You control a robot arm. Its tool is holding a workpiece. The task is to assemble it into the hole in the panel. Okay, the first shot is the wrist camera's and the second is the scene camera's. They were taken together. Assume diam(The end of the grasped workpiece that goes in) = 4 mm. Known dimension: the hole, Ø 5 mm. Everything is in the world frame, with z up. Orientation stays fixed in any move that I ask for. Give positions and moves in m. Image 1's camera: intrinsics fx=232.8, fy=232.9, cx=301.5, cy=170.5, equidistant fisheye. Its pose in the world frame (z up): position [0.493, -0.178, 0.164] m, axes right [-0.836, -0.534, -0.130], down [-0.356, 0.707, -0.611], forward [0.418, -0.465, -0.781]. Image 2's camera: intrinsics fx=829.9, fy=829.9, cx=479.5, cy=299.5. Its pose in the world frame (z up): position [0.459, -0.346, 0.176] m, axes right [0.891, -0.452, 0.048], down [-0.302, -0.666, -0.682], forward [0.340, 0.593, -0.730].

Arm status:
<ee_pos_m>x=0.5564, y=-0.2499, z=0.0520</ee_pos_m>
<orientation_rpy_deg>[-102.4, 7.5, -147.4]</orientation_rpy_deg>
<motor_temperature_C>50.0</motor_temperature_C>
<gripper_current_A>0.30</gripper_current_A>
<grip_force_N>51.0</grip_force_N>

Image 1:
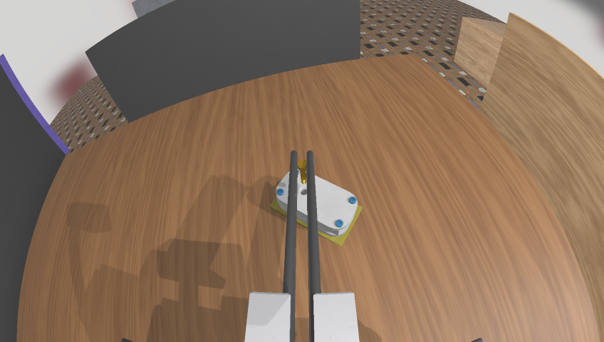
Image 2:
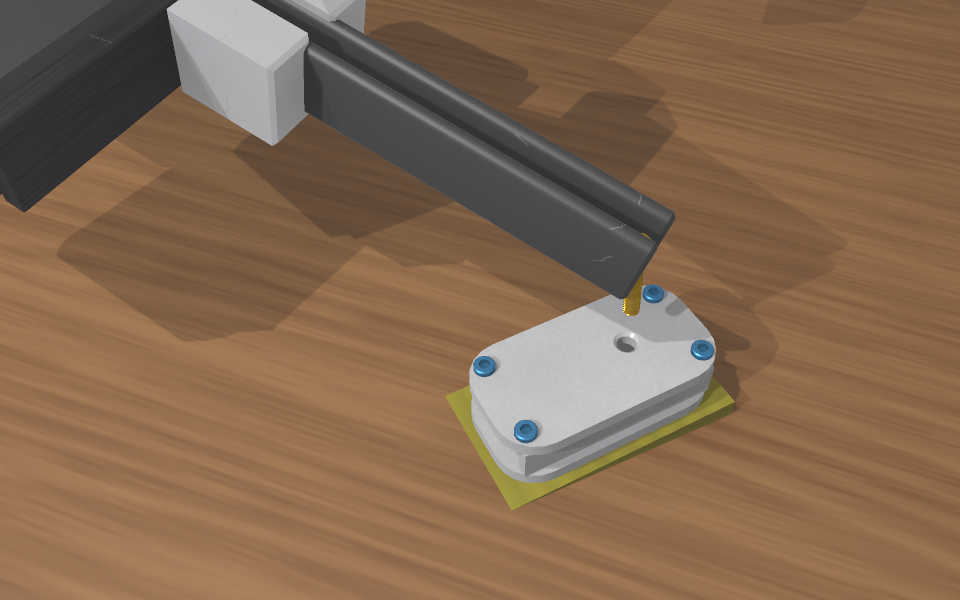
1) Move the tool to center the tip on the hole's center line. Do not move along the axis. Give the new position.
x=0.5572, y=-0.2494, z=0.0521

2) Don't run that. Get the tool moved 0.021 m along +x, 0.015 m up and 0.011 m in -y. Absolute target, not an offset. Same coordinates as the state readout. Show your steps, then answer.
Now at x=0.5564, y=-0.2499, z=0.0520
Move by x=0.0210, y=-0.0110, z=0.0150
x: 0.5564 + 0.0210 = 0.5774
y: -0.2499 - 0.0110 = -0.2609
z: 0.0520 + 0.0150 = 0.0670
=> x=0.5774, y=-0.2609, z=0.0670
